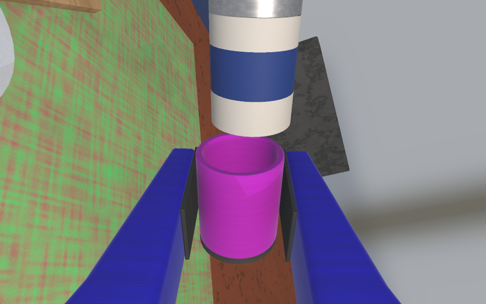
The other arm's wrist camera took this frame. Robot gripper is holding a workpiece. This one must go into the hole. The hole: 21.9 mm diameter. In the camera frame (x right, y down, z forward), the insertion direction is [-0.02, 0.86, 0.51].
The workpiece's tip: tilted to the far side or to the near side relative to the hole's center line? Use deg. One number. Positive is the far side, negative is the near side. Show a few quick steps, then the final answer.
If it were straight, the workpiece would be seen about 65° from end-on
It's seen about 67° from end-on
Its back end leans 67 - 65 = 2° to the far side, so its tip points to the near side
Answer: -2
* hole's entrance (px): (240, 151)
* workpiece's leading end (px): (250, 120)
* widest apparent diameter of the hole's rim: 77 px
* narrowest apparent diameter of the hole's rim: 38 px
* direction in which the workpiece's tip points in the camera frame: [-0.02, 0.87, 0.49]
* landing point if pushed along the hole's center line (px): (249, 152)
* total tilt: 1°
